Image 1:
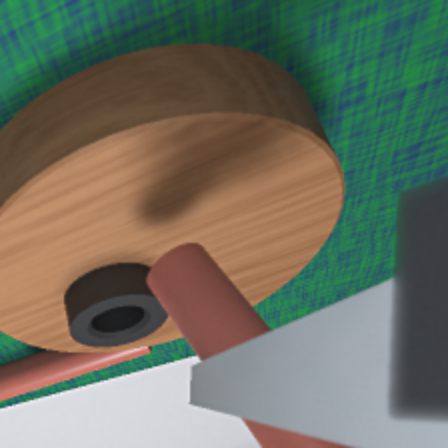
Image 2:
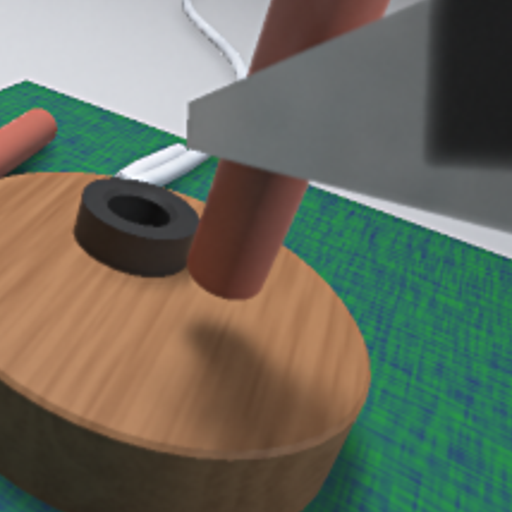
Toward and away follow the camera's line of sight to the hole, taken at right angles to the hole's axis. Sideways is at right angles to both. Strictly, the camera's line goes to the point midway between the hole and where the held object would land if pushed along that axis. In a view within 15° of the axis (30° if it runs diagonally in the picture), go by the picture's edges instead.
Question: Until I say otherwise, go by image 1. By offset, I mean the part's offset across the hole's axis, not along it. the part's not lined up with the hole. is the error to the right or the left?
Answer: to the right

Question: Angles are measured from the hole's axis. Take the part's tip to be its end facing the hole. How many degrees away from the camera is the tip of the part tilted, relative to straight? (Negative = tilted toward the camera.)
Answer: 4.1°

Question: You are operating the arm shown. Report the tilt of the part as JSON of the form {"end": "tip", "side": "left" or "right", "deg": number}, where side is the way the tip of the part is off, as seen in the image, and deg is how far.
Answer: {"end": "tip", "side": "left", "deg": 15.7}

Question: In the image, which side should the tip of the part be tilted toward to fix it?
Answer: Right

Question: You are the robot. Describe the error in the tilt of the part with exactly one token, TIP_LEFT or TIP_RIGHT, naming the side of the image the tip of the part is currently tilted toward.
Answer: TIP_LEFT

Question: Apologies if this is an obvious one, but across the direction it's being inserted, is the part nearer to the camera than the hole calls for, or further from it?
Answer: nearer

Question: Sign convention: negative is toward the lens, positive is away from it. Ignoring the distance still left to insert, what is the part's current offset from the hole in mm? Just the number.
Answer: -26

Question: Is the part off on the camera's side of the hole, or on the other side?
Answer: the camera's side
